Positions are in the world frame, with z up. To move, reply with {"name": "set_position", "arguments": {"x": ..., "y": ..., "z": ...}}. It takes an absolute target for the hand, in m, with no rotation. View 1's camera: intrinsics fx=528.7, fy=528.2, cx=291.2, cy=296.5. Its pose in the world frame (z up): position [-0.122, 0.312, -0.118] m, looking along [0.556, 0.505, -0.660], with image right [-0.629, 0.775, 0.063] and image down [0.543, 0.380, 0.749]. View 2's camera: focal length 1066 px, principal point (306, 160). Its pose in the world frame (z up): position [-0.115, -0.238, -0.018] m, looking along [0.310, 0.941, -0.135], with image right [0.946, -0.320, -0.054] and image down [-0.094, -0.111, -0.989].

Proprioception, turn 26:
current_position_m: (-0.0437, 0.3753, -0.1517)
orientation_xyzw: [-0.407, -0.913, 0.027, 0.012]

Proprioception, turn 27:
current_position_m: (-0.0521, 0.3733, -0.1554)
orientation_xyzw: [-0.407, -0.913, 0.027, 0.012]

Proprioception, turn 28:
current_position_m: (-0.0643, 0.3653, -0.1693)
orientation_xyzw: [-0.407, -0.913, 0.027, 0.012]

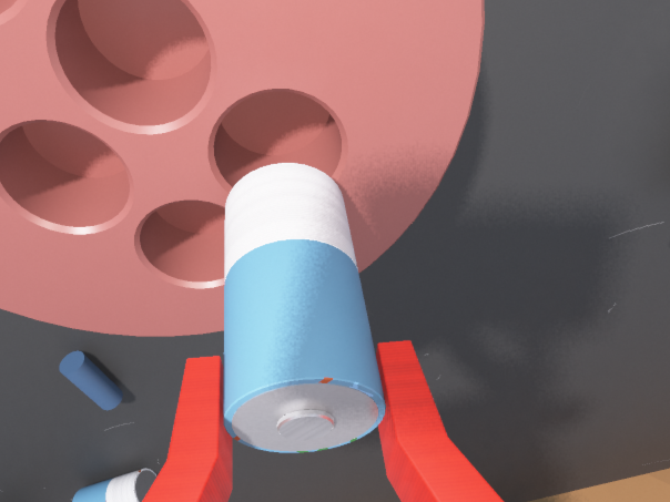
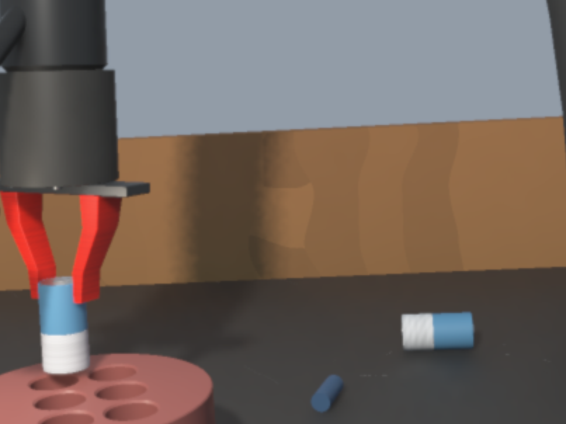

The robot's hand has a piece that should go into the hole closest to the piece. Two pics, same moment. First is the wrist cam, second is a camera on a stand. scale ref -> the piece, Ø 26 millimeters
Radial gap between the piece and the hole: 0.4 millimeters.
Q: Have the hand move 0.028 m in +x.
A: {"name": "set_position", "arguments": {"x": -0.0363, "y": 0.3653, "z": -0.1693}}
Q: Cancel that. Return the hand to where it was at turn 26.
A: {"name": "set_position", "arguments": {"x": -0.0437, "y": 0.3753, "z": -0.1517}}
